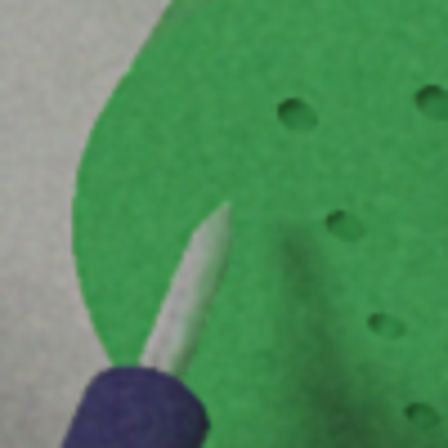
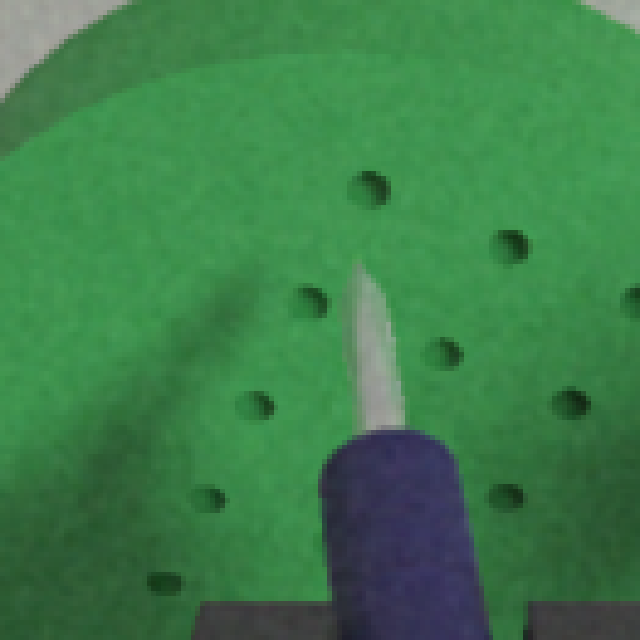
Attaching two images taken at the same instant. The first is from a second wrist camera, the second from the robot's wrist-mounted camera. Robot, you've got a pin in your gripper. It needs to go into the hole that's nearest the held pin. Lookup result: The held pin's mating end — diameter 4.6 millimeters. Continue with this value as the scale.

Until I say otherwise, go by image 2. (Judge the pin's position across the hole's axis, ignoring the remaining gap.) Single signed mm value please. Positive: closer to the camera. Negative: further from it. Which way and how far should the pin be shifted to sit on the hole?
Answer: -2.6
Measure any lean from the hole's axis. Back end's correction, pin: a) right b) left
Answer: b
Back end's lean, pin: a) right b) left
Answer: a
